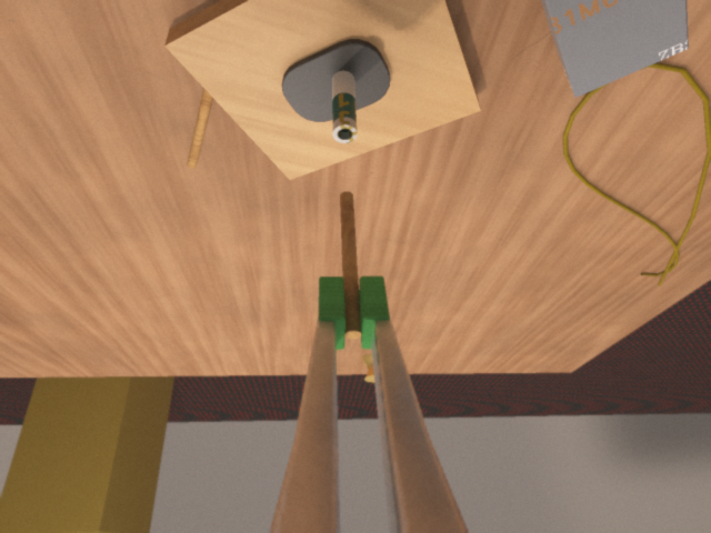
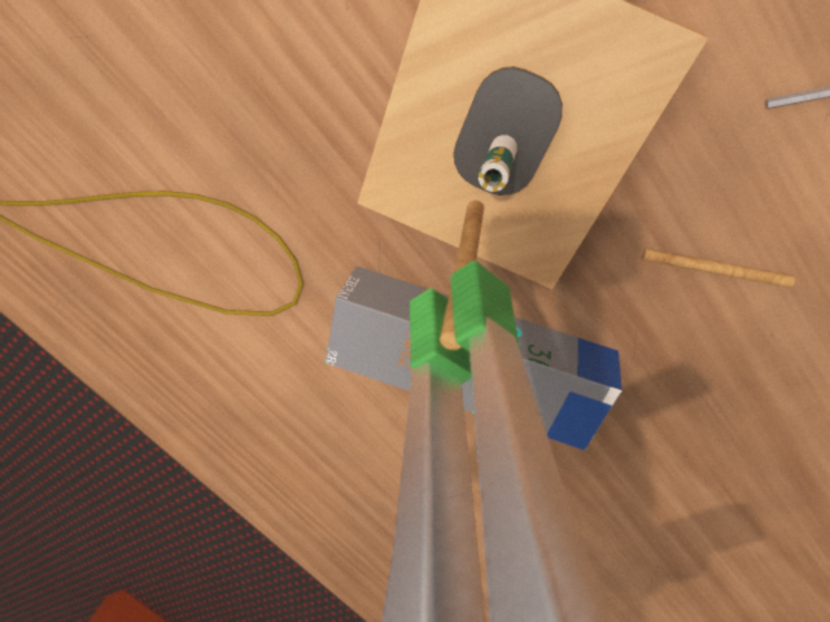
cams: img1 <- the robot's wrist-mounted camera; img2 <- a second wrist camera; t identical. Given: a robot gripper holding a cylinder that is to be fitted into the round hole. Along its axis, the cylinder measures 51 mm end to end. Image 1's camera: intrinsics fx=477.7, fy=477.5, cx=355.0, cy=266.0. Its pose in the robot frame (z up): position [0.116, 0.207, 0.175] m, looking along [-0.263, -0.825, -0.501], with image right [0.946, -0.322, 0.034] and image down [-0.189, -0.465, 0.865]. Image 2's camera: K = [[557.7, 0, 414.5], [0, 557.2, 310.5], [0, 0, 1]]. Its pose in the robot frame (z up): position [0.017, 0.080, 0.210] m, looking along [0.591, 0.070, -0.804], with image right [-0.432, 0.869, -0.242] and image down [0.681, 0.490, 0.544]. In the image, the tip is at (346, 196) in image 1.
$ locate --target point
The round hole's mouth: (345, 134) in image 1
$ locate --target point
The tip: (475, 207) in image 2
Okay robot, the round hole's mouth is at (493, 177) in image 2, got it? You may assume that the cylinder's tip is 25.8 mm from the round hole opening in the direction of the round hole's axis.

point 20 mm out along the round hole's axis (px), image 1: (346, 178)
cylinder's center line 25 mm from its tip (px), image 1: (349, 256)
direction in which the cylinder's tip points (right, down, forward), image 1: [-0.04, -0.80, 0.60]
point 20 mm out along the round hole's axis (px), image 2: (483, 204)
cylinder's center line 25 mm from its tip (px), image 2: (465, 262)
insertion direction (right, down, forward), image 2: [0.24, -0.54, 0.80]
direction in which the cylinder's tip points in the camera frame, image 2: [0.17, -0.62, 0.76]
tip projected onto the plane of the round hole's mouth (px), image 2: (489, 172)
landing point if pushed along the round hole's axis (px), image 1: (344, 138)
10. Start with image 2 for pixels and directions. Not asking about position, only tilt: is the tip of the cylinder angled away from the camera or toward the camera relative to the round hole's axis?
toward
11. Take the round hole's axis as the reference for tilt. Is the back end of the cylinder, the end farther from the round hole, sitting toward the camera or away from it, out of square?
Away from it
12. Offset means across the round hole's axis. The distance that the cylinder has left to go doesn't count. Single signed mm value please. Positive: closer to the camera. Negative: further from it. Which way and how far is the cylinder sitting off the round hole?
1.0
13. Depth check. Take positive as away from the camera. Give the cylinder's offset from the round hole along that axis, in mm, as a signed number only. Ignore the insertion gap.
-1.0
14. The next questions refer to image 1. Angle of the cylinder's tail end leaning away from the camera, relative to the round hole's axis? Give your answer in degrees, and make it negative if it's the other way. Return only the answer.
-7
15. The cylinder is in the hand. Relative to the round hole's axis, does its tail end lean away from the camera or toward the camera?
toward
